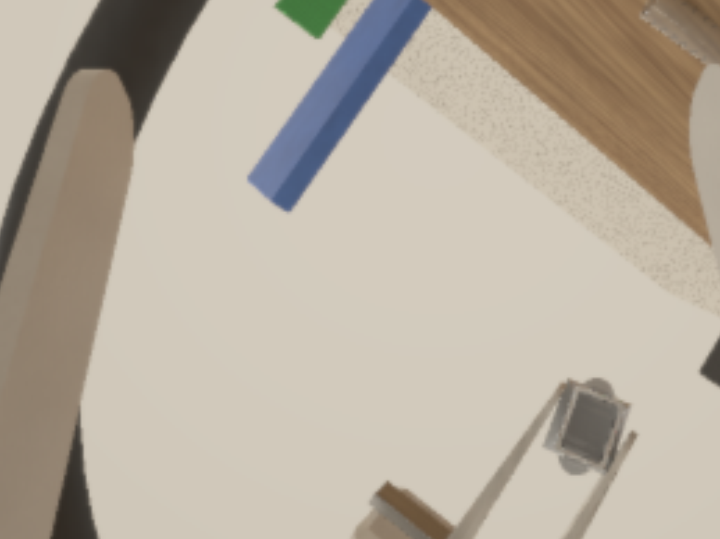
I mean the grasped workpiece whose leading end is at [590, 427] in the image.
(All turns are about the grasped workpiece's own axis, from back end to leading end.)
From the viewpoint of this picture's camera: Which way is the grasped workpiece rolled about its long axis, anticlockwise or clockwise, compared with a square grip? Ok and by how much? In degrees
anticlockwise, 12 degrees
